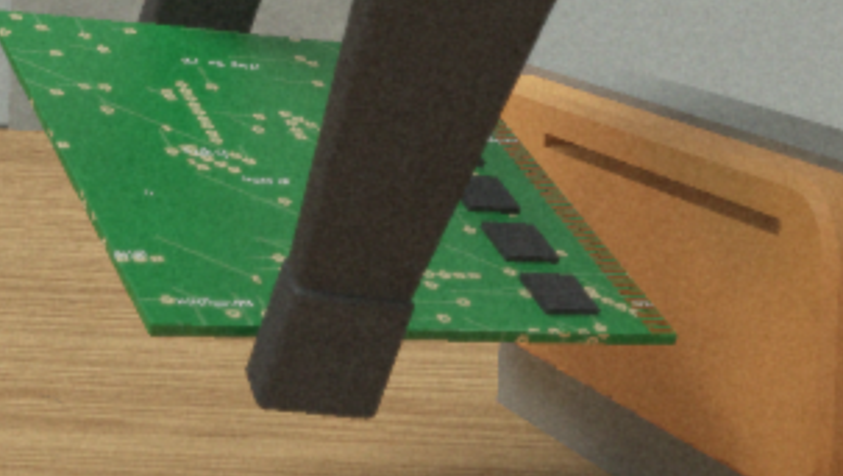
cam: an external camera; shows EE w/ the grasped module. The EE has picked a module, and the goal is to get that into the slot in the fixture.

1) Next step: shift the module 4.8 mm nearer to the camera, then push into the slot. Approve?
No. Swing the module's rear end 6° toward the bottom of the picture and 7° further from the camera, pivoting on its leading end. Roll it 19° anticlockwise, as seen from its rear end. Then make that move, and push it straight in.
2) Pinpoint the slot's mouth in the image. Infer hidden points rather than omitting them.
(650, 179)
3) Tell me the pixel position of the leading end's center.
(552, 186)
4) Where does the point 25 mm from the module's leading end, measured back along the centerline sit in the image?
(389, 176)
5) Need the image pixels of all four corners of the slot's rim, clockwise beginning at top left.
(547, 133), (775, 217), (775, 235), (547, 148)
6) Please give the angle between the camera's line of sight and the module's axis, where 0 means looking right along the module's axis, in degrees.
63°
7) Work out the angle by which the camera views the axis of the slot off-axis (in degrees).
67°
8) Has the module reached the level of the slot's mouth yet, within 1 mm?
no
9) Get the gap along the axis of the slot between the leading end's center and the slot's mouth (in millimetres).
13.2 mm
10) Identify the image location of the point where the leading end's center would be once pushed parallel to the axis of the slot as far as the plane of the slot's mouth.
(637, 180)
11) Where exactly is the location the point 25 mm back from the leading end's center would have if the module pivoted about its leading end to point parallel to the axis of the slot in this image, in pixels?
(381, 196)
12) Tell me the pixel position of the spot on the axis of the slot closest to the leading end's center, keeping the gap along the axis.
(564, 184)
